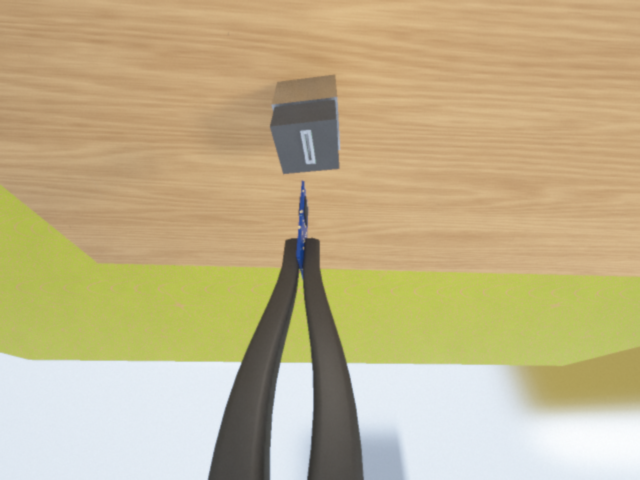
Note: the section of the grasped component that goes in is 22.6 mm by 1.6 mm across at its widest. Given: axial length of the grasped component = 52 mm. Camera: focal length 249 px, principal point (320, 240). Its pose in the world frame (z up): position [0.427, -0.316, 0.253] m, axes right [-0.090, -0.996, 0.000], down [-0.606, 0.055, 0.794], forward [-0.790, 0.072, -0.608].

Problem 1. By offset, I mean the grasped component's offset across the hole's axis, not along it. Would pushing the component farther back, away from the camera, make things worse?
No
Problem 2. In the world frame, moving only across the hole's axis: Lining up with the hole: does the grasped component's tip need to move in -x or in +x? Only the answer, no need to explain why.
-x
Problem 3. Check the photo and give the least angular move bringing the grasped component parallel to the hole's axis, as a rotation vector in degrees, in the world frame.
[0, 0, 0]
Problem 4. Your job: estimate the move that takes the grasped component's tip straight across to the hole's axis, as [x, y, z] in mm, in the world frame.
[-7.9, 1.0, 0.0]
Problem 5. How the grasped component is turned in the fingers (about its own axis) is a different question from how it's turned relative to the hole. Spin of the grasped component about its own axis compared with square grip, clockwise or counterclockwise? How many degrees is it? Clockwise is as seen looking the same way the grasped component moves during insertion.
3° counterclockwise
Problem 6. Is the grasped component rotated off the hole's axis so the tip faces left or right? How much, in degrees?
0°
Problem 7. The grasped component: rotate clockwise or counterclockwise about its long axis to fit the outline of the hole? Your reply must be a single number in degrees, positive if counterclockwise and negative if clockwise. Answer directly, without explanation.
3
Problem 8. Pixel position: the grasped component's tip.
(305, 195)
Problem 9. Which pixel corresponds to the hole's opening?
(308, 148)
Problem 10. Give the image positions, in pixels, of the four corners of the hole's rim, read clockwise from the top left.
(304, 134), (307, 134), (311, 160), (309, 161)
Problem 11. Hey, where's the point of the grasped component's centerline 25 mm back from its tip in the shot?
(303, 226)
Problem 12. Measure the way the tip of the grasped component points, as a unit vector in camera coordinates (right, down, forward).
[0.00, -0.79, 0.61]
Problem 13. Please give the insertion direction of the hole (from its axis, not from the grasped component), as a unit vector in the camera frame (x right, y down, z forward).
[0.00, -0.79, 0.61]
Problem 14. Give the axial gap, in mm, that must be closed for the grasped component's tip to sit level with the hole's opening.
62 mm
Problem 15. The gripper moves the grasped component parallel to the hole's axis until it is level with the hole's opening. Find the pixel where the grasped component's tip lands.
(308, 138)
